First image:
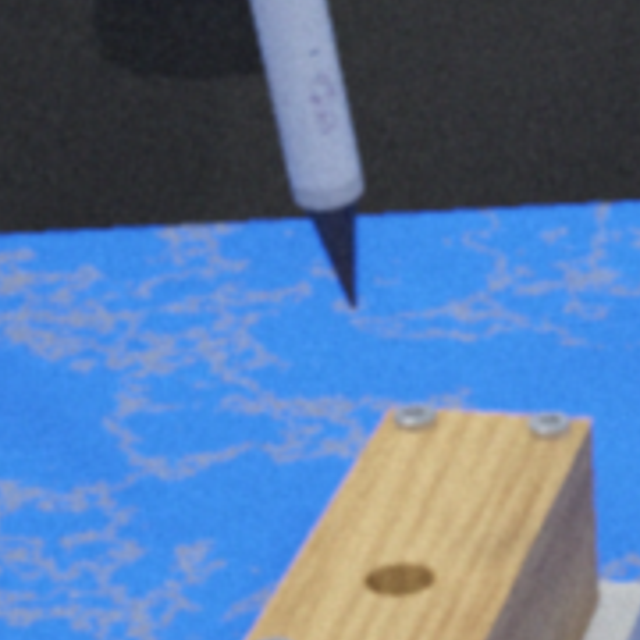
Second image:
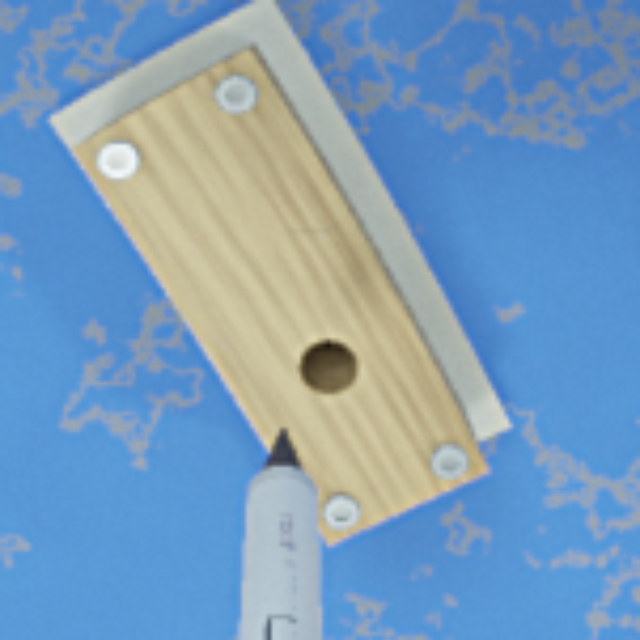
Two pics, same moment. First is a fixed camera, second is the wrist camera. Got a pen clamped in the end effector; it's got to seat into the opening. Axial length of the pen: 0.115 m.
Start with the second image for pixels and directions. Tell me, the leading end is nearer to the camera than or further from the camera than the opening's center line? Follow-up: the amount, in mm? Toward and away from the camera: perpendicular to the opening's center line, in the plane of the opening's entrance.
nearer, 2.7 mm
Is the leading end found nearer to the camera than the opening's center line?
yes
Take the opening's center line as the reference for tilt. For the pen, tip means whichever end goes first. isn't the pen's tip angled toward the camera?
yes
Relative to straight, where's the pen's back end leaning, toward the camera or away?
It's leaning away from the camera.
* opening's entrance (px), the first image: (400, 578)
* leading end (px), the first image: (353, 308)
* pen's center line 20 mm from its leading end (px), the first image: (326, 179)
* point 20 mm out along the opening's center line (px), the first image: (390, 450)
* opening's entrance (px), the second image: (328, 367)
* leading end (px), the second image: (283, 430)
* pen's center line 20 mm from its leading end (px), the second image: (282, 503)
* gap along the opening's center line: 38.6 mm
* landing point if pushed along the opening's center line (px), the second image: (283, 354)
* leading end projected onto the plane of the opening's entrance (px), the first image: (373, 557)
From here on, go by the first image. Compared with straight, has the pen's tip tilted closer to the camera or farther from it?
Farther from the camera.
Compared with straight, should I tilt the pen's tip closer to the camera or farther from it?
Closer to the camera.
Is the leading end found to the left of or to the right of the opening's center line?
left
